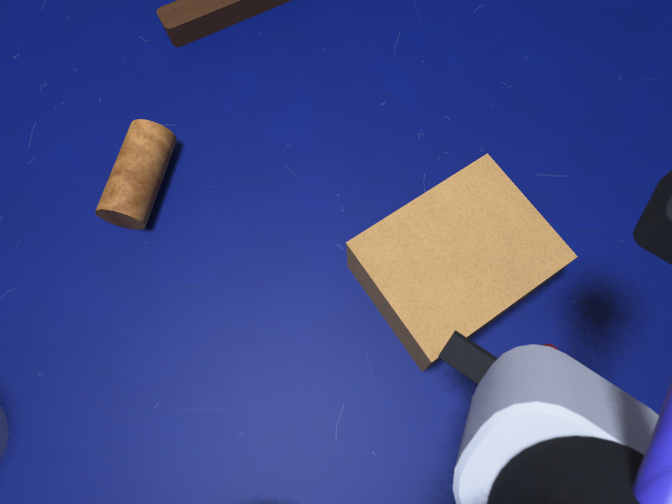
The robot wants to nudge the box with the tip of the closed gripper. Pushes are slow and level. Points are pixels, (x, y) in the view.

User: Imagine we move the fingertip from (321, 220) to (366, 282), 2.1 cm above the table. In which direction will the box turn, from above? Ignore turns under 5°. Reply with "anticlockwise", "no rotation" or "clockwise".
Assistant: anticlockwise
